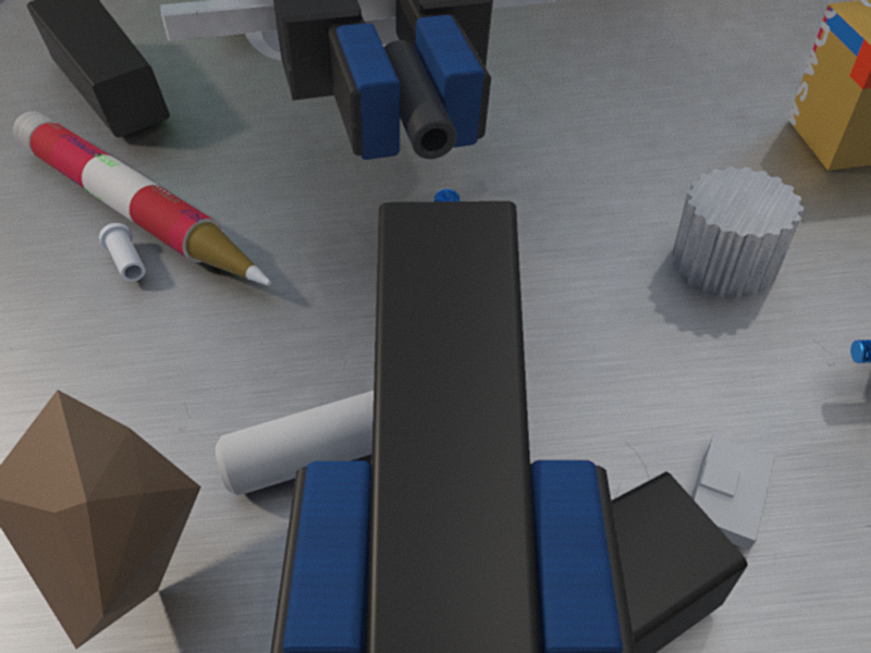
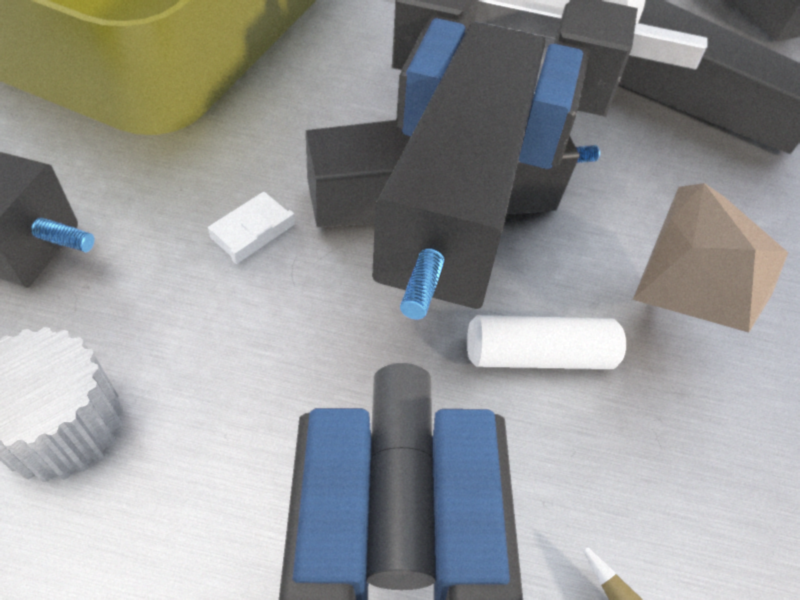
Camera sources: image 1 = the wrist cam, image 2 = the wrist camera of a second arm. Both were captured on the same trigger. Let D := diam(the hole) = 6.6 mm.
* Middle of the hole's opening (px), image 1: (435, 141)
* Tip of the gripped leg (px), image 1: (446, 197)
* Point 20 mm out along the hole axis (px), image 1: (459, 195)
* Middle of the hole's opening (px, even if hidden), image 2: (402, 377)
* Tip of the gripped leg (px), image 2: (412, 311)
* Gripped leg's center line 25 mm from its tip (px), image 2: (441, 231)
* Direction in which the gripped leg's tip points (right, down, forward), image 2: [-0.28, 0.74, -0.62]
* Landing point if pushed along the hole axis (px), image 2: (413, 383)
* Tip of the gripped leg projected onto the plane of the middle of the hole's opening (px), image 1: (426, 150)

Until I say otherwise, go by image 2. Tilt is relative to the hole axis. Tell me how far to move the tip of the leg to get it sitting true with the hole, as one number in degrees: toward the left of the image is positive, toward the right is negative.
-15.8°

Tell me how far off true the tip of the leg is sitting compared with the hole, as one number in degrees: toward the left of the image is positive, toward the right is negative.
15.8°

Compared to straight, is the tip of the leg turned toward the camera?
Yes

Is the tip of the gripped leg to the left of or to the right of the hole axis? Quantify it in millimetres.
2 mm right

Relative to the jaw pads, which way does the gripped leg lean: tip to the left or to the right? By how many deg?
0.3° right

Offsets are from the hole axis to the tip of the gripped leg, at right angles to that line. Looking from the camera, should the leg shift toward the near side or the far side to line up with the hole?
Near side

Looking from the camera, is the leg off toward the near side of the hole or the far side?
Far side

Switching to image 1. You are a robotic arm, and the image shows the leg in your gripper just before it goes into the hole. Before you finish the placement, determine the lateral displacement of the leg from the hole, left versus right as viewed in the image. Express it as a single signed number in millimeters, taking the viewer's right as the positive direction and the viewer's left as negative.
-3 mm

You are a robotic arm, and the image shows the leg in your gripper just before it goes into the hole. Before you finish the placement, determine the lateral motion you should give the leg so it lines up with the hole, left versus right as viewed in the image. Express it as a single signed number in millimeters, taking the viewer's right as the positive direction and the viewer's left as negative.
+3 mm
